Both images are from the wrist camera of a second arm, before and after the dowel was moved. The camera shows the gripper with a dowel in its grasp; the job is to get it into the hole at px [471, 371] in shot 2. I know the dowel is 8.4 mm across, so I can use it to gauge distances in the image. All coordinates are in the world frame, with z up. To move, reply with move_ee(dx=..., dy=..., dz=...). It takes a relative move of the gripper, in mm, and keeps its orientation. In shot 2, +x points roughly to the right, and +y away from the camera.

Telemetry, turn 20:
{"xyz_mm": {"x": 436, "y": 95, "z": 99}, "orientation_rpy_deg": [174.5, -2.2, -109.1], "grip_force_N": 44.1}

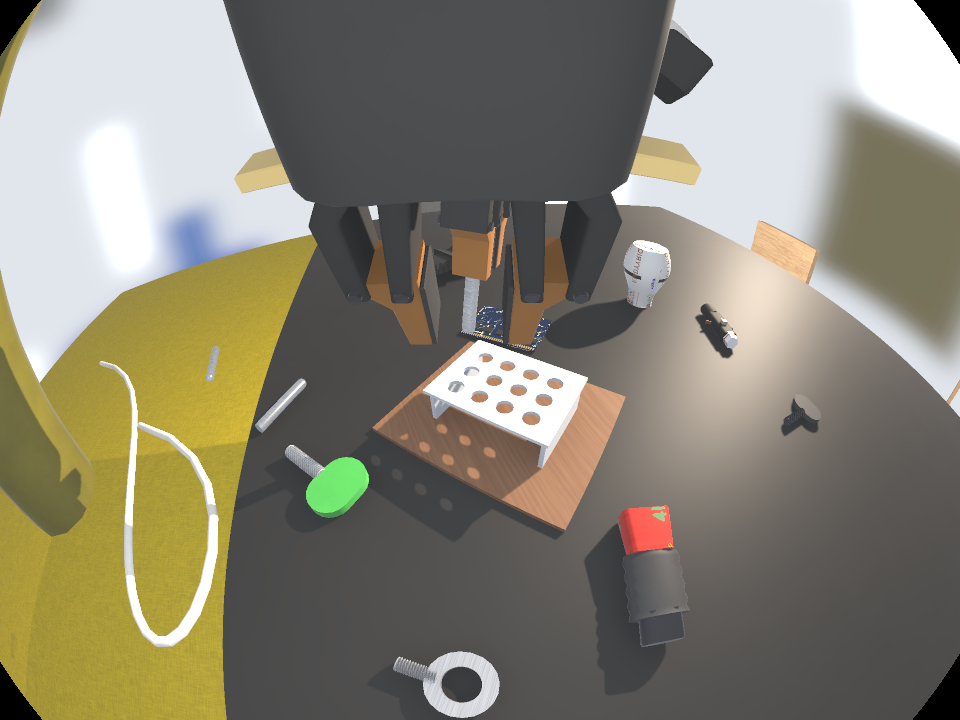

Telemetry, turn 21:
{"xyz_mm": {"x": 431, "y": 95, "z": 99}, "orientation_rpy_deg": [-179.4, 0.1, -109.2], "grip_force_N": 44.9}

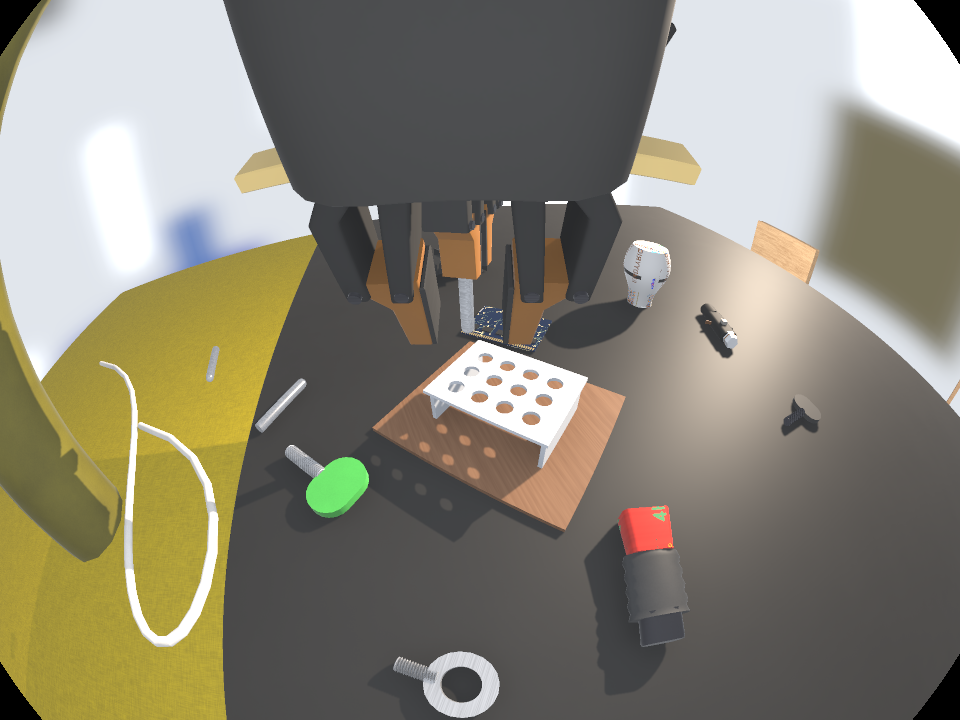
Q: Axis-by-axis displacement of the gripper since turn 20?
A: {"x": -5, "y": 0, "z": 0}
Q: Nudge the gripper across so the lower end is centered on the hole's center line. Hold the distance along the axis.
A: move_ee(dx=1, dy=-8, dz=0)
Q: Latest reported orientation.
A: [-179.4, 0.1, -109.2]
